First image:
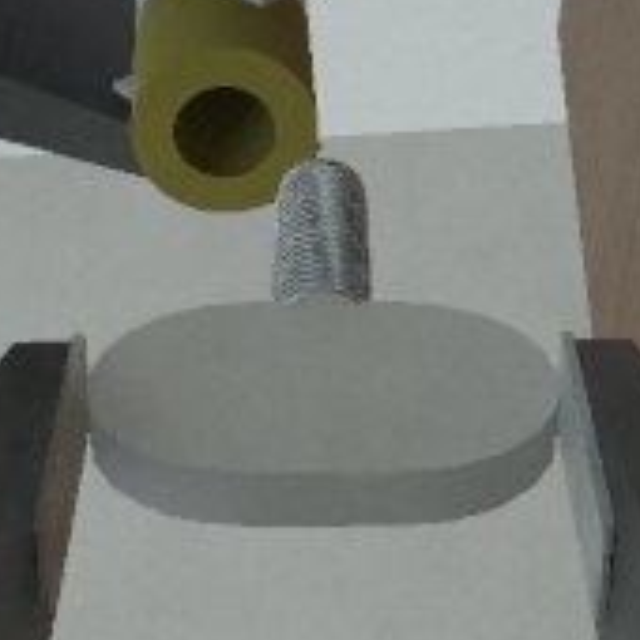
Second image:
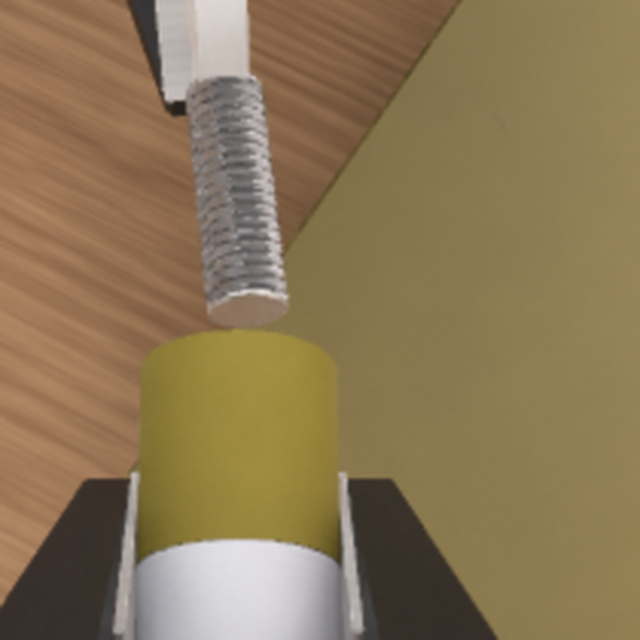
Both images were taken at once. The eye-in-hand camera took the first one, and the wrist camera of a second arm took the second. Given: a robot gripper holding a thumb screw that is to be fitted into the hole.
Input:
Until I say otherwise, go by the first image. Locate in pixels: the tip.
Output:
(321, 197)
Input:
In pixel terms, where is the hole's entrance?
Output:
(224, 132)
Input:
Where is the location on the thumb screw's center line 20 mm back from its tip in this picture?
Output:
(322, 349)
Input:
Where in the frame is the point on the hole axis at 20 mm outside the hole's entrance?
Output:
(228, 297)
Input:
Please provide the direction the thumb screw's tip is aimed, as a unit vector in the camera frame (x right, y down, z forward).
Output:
[0.01, -0.52, 0.85]
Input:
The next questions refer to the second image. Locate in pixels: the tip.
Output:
(248, 312)
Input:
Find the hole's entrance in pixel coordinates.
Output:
(238, 373)
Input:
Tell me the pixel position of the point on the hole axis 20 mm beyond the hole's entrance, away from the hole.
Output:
(238, 112)
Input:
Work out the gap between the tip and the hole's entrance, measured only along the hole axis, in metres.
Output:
0.0076
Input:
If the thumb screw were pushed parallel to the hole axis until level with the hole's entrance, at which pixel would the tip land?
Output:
(248, 410)
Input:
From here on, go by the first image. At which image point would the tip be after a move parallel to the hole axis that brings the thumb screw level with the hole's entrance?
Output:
(316, 139)
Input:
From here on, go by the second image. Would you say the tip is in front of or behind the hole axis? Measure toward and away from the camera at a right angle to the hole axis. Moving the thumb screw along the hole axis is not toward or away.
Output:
behind
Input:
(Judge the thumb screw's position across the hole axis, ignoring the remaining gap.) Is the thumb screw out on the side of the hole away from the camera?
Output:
Yes
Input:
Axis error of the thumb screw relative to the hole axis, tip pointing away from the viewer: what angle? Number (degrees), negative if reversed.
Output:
3
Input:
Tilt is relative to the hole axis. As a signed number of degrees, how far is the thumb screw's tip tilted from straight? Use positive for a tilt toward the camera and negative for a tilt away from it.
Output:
-3°
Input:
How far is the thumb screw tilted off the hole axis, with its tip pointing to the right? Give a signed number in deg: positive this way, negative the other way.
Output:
6
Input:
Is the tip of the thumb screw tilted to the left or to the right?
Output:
The tip is tilted to the right.
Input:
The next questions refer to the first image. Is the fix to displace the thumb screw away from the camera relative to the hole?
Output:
No
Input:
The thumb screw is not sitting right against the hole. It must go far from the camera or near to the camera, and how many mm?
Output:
Near to the camera, by 0.9 mm.
